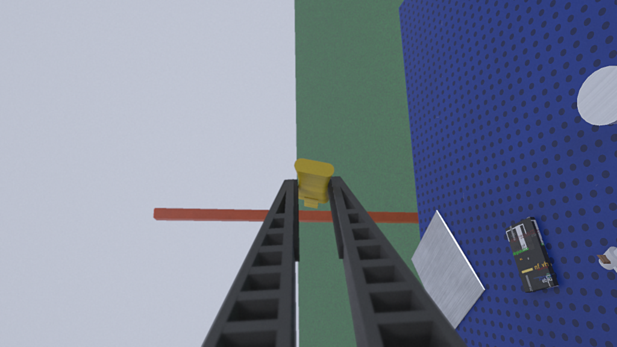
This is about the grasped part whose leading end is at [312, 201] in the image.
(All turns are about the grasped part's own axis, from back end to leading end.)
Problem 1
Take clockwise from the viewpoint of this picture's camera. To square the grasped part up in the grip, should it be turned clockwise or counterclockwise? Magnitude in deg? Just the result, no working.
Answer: counterclockwise, 15 degrees
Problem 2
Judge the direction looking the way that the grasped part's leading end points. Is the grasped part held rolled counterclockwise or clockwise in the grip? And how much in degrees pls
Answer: clockwise, 15 degrees
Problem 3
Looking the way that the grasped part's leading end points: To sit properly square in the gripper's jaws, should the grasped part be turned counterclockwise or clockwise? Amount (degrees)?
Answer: counterclockwise, 15 degrees
